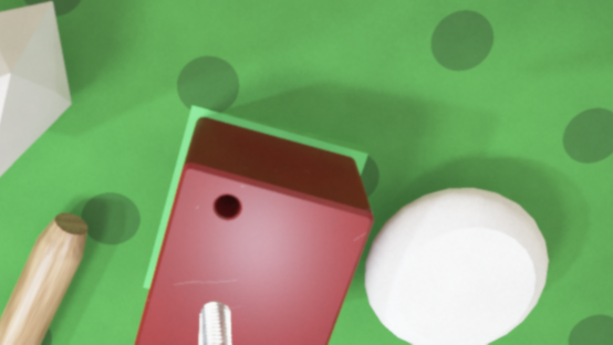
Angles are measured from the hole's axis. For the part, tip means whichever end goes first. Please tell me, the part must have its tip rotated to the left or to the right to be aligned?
To the right.
